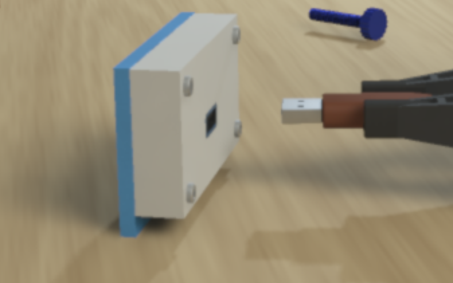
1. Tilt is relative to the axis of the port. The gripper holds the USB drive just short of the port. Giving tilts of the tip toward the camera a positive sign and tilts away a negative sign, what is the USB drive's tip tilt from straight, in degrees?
+8.2°
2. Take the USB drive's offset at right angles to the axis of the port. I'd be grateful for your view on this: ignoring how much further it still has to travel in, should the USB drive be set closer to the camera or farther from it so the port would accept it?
closer
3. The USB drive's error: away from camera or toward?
Away from the camera.
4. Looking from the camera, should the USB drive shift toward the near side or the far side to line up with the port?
Near side
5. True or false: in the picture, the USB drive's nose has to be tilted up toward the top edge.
True
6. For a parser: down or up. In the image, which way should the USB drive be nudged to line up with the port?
down
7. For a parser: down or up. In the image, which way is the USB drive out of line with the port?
up
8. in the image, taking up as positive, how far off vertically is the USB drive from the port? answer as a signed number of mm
+3.6 mm
